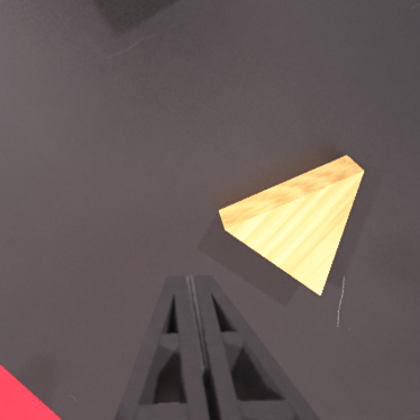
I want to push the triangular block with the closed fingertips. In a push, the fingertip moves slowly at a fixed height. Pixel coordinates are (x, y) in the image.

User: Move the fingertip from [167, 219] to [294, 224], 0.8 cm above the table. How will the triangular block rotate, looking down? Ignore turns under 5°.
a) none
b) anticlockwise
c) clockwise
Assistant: a
